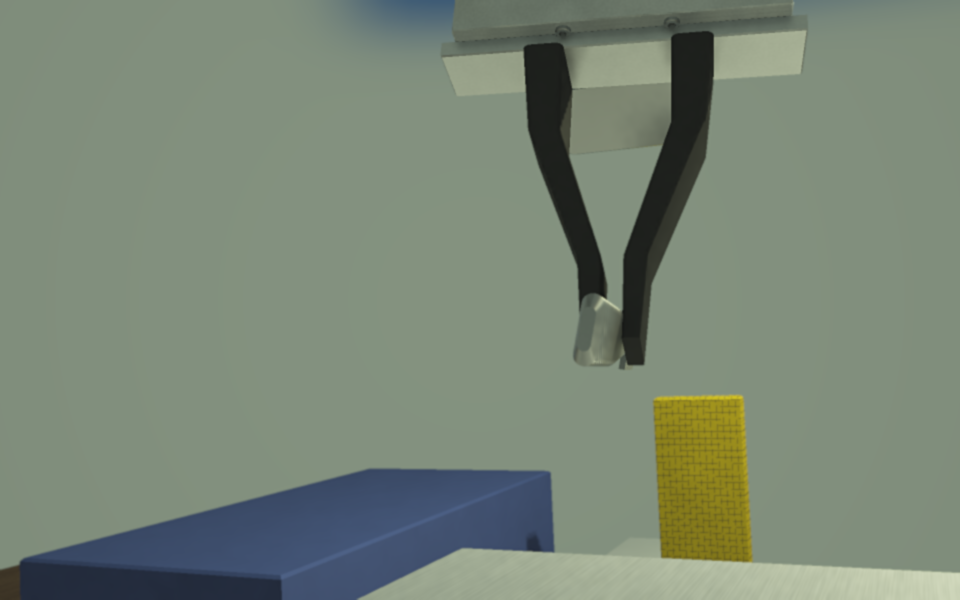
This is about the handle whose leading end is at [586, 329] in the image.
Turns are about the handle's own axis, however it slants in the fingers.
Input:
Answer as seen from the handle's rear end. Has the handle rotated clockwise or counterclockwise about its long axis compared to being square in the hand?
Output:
counterclockwise
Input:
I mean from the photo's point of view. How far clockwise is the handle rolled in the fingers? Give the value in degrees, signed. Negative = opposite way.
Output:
10
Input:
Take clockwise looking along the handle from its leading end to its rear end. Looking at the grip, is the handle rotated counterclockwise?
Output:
no
